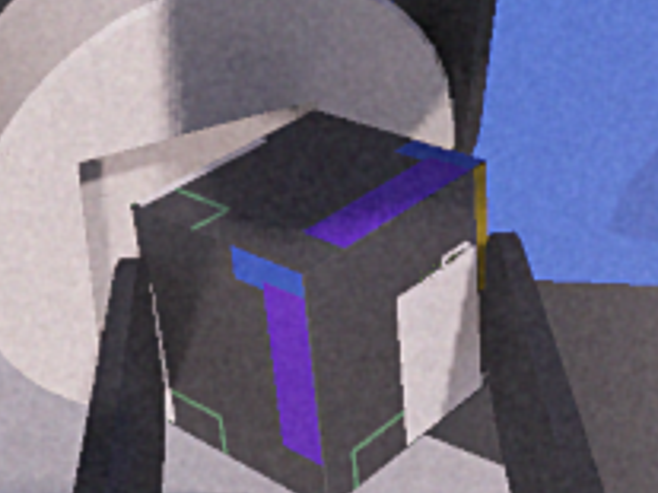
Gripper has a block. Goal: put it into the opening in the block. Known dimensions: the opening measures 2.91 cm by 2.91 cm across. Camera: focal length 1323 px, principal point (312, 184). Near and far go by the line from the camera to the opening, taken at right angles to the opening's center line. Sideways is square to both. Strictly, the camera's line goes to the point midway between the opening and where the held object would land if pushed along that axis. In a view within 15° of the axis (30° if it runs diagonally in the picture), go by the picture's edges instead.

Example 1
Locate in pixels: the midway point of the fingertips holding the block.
(320, 293)
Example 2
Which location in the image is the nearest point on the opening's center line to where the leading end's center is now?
(239, 278)
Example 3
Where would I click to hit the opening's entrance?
(207, 231)
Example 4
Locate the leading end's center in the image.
(241, 262)
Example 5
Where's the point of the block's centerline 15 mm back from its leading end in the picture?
(340, 304)
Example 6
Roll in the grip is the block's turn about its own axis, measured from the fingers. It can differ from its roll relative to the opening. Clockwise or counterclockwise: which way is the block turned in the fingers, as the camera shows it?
counterclockwise
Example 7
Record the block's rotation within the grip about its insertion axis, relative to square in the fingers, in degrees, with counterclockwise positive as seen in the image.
+2°
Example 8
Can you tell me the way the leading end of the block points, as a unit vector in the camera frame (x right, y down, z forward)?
[-0.73, -0.25, 0.64]
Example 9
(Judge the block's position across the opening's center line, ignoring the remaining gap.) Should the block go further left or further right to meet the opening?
left
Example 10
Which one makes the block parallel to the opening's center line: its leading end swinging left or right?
Right
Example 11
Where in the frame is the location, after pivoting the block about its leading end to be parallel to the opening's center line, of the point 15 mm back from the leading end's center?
(299, 348)
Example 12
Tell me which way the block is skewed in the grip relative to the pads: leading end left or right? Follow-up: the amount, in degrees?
45° left
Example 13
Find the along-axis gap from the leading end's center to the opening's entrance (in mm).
9.4
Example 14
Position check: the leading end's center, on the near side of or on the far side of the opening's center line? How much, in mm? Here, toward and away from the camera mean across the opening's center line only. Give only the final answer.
2.0 mm to the near side
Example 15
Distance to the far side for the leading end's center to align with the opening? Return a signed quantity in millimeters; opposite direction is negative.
2.0
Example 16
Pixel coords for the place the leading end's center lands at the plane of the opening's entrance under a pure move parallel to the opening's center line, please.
(208, 215)
